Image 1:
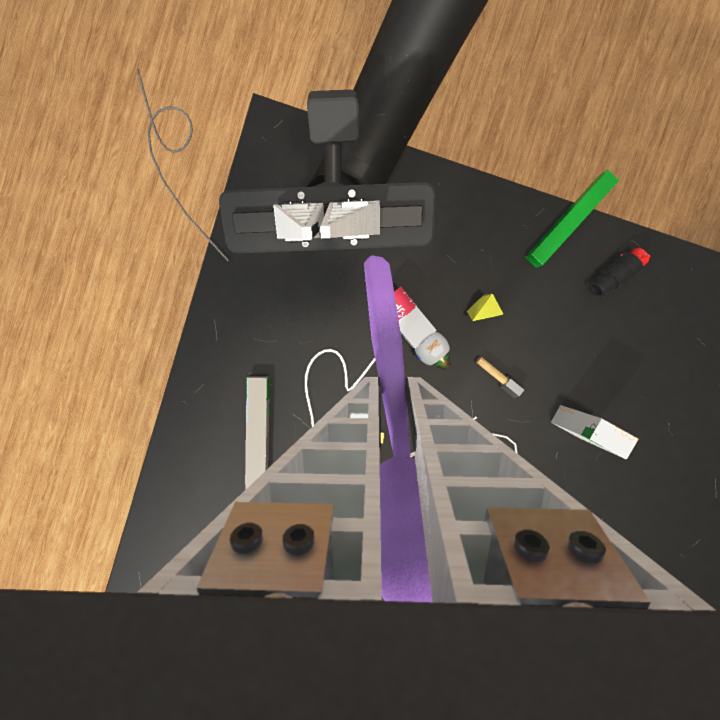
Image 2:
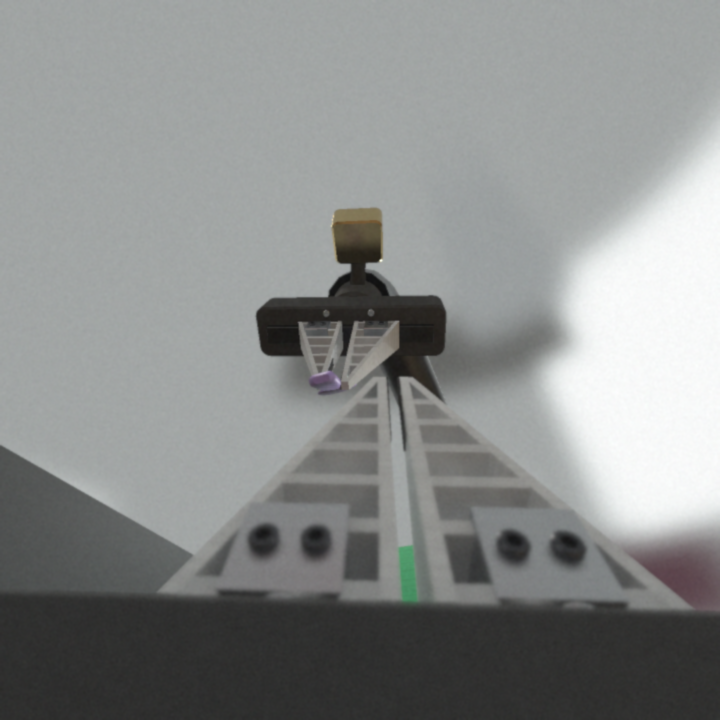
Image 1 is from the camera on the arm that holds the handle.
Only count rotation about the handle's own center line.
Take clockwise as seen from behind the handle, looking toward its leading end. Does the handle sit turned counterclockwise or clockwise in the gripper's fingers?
clockwise
